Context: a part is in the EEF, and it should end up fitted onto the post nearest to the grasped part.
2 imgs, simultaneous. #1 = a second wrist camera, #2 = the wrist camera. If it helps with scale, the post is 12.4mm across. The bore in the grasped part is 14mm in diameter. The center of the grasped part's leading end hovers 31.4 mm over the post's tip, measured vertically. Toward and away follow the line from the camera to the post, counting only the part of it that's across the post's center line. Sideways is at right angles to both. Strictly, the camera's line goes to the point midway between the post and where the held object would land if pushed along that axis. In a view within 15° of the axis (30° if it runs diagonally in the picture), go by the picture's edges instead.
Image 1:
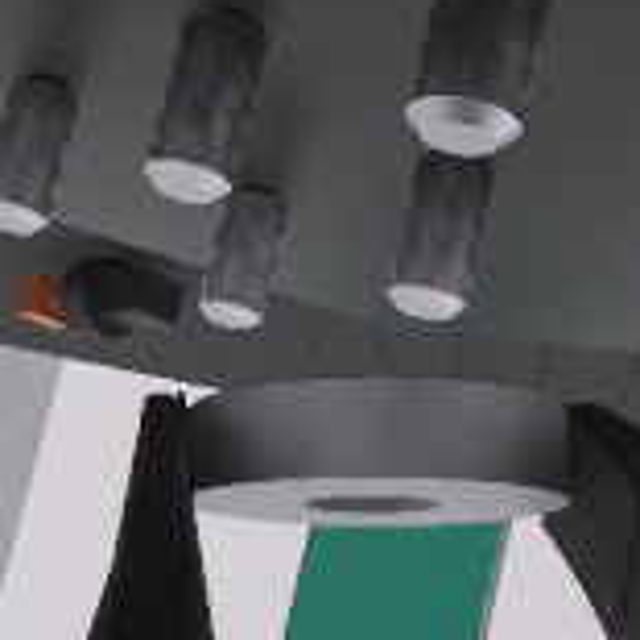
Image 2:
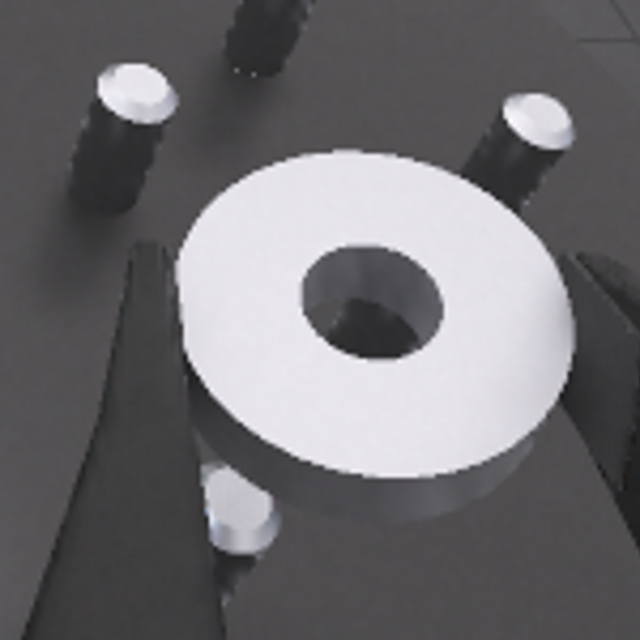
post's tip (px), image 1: [458, 139]
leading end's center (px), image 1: [369, 414]
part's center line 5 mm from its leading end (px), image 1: [370, 462]
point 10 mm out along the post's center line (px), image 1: [437, 226]
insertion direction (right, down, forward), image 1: [0.26, -0.96, 0.15]
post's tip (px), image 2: [237, 498]
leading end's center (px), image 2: [356, 353]
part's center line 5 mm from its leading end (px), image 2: [364, 326]
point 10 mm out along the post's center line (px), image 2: [265, 456]
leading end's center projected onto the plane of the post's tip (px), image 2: [256, 499]
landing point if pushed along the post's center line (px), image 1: [436, 134]

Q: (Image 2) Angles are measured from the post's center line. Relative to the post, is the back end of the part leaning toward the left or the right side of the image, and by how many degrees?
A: Toward the left side, 10 degrees

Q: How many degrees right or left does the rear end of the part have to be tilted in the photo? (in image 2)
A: 10° right.

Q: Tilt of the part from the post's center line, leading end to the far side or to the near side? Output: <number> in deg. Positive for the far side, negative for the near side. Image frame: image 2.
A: 9

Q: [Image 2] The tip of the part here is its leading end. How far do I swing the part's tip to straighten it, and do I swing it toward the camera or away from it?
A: 9°, toward the camera

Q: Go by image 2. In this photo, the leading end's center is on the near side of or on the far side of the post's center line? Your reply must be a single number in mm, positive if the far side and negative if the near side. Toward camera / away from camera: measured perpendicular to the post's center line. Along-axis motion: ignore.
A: 1

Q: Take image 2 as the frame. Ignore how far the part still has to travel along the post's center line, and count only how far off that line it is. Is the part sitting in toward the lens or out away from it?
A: out

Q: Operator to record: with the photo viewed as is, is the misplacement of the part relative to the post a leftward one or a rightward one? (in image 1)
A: Leftward

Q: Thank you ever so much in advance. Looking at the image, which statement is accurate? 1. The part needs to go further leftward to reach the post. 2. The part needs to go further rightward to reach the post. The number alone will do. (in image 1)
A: 2
